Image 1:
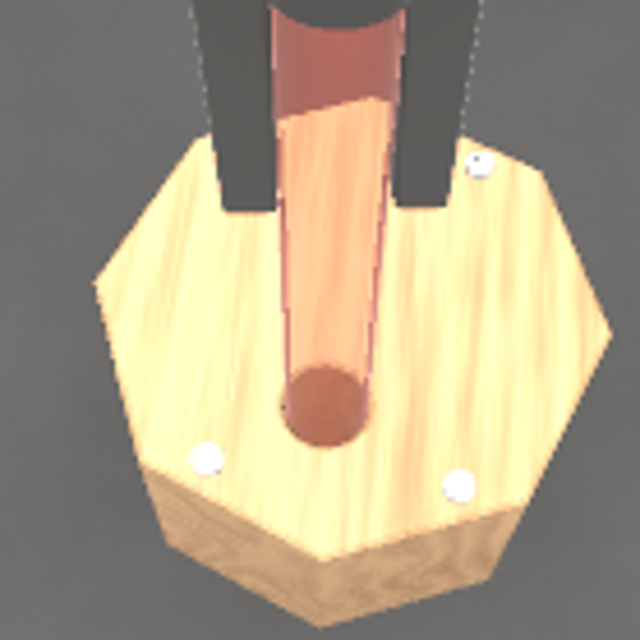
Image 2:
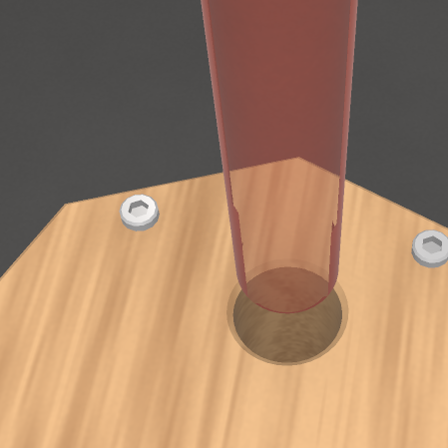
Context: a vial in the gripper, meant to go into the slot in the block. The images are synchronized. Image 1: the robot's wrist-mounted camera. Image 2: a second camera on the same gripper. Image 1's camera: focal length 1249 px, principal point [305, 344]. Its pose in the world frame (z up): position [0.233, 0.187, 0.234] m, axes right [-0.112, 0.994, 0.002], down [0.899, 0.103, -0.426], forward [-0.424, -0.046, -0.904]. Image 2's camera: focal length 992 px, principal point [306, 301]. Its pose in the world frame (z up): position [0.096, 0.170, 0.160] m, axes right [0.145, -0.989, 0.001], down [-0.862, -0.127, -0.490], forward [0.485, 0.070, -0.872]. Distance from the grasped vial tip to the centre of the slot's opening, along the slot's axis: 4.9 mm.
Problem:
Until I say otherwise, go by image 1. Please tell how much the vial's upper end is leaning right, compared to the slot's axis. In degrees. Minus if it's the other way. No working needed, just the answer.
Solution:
-0.5
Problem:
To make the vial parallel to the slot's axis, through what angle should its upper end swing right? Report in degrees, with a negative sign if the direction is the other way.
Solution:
0.5
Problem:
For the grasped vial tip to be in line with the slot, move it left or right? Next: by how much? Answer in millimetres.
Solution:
Left, 0.2 mm
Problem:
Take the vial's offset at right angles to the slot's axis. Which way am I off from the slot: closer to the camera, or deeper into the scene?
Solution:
Closer to the camera.
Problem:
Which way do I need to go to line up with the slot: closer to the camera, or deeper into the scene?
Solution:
Deeper into the scene.
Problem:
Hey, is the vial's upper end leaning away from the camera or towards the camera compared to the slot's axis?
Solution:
Away
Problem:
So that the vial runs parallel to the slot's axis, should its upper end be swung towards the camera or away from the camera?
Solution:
Towards
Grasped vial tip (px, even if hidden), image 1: [326, 411]
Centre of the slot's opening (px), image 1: [325, 404]
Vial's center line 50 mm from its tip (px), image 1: [331, 231]
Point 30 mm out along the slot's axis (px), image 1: [329, 322]
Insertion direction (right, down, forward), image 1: [0.00, 0.43, 0.90]
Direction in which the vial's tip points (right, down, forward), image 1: [0.00, 0.48, 0.87]
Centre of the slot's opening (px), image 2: [287, 310]
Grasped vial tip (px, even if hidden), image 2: [287, 270]
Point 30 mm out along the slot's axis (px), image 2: [283, 169]
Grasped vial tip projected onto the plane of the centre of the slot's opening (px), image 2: [288, 290]
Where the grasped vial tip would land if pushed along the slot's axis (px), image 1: [326, 422]
